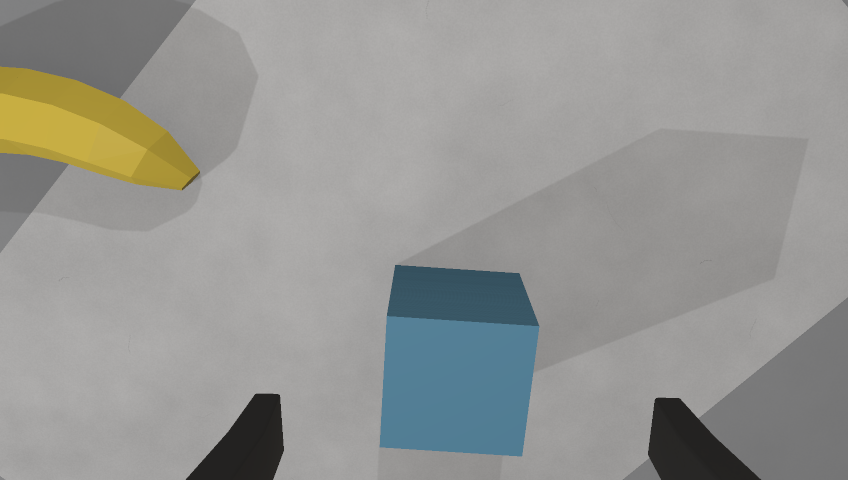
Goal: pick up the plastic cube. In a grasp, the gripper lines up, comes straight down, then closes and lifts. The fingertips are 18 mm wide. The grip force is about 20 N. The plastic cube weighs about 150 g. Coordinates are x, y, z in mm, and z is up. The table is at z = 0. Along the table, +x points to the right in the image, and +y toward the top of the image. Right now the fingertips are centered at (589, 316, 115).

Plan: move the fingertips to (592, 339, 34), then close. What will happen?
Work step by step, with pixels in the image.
Open fingertips: (332, 251) and (594, 253)
Their height above the table: 34 mm
Way in: clear.
Between the pads: nothing. They close 8 mm to the side of it.
Answer: The fingers miss it, and close on air.
